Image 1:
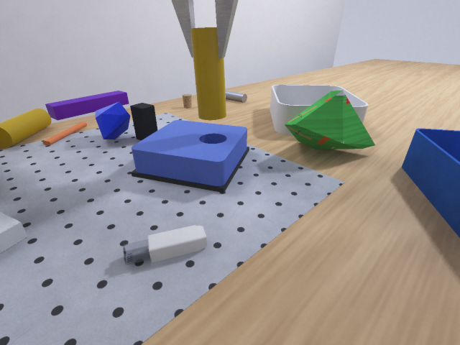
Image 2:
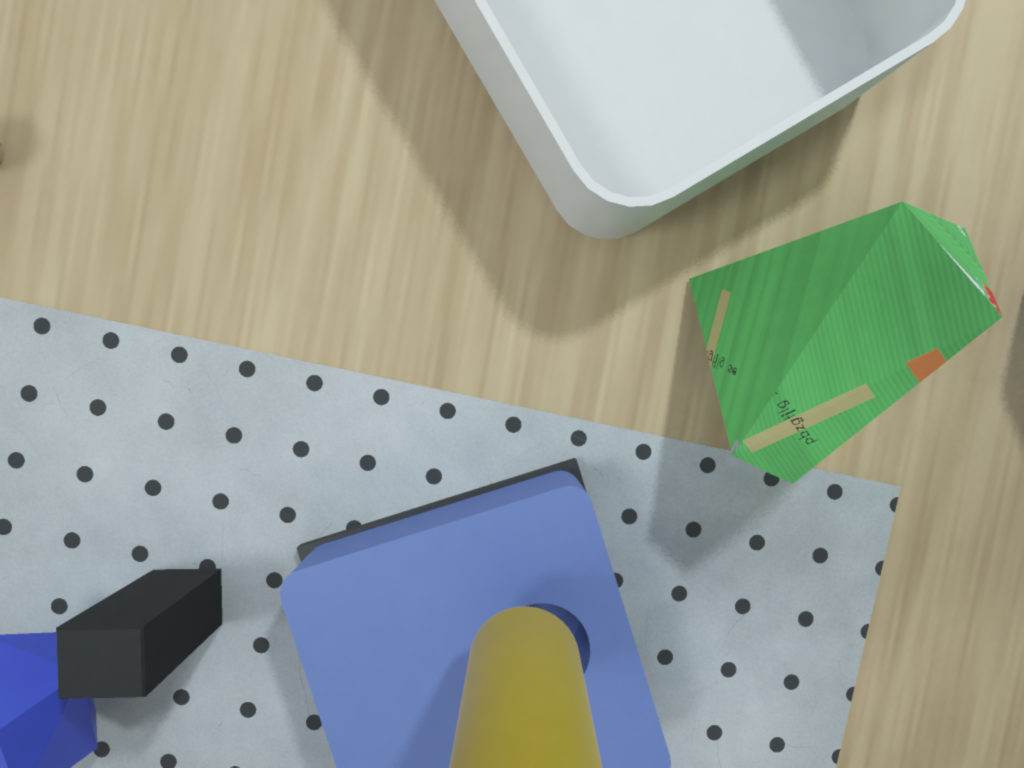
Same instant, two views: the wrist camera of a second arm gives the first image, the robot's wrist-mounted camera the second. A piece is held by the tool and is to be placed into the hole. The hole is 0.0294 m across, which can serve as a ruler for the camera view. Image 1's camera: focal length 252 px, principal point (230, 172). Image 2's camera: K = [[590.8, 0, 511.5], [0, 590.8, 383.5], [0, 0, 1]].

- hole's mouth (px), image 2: (541, 651)
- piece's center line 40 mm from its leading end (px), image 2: (525, 763)
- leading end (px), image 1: (212, 116)
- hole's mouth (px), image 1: (213, 138)
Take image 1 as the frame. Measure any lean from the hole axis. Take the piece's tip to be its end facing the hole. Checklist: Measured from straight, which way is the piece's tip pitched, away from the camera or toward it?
The tip is pitched 2° toward the camera.
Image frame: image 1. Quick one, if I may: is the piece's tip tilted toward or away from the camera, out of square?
Toward
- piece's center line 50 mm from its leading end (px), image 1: (209, 64)
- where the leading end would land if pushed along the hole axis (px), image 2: (521, 625)
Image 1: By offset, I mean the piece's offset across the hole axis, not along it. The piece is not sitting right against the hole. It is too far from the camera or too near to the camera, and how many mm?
Too far from the camera, by 10 mm.
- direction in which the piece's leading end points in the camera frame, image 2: [0.02, -0.03, 1.00]
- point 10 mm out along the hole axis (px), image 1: (212, 129)
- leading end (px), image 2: (524, 661)
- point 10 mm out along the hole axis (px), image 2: (544, 668)
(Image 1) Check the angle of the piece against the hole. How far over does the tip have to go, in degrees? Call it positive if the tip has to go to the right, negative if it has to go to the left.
-2°
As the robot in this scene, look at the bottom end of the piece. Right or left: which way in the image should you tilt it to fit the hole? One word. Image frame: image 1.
left
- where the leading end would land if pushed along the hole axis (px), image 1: (213, 134)
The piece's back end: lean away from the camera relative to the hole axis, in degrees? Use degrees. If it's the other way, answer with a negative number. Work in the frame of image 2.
0
